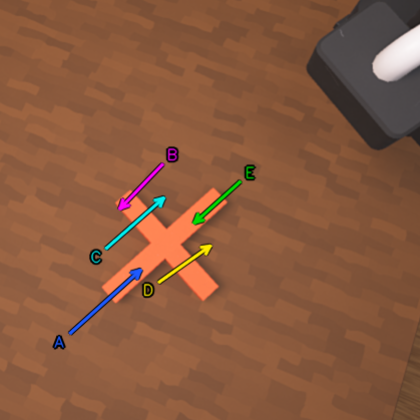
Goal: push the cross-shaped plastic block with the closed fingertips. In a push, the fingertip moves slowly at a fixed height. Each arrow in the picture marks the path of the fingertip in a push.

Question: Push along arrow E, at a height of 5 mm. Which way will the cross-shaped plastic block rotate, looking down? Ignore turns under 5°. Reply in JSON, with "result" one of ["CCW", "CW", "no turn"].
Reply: {"result": "no turn"}
